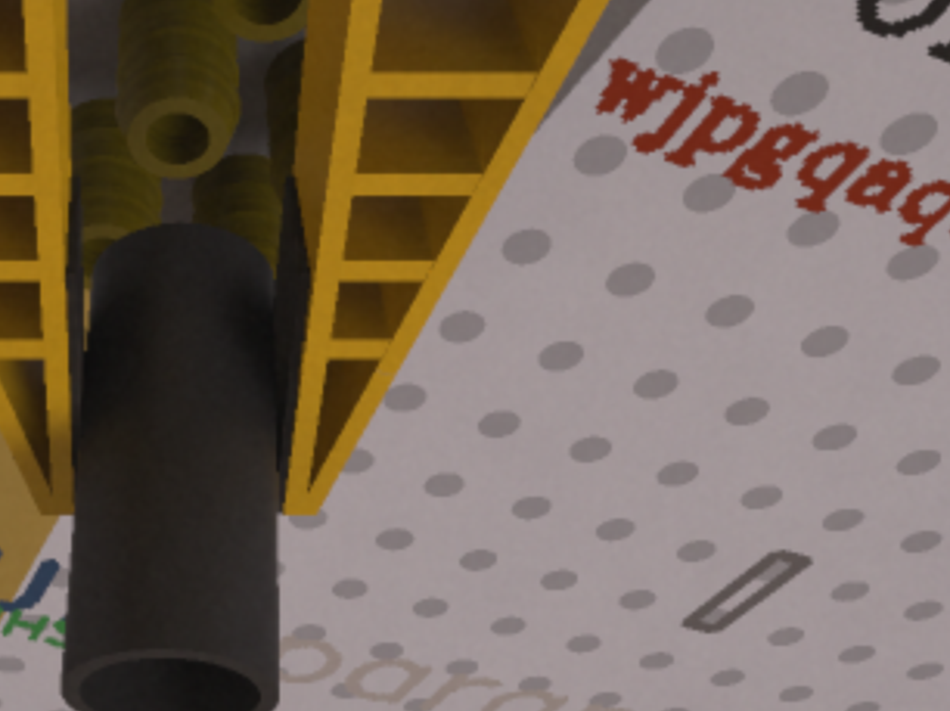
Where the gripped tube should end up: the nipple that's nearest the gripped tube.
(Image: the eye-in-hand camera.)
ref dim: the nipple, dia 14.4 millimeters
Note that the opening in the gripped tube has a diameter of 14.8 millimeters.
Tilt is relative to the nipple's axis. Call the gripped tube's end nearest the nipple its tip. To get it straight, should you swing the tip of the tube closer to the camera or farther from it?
farther
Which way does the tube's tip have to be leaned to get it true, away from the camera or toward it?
Away
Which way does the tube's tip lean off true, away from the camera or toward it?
Toward
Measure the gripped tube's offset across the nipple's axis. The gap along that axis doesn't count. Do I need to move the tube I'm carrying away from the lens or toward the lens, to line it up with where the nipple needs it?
I need to move it away from the lens.
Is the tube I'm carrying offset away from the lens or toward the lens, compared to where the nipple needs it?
It's offset toward the lens.
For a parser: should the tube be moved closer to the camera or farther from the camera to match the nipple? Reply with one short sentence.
It should be moved farther from the camera.
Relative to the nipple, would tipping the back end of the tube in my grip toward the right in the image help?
Yes
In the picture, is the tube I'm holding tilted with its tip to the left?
No
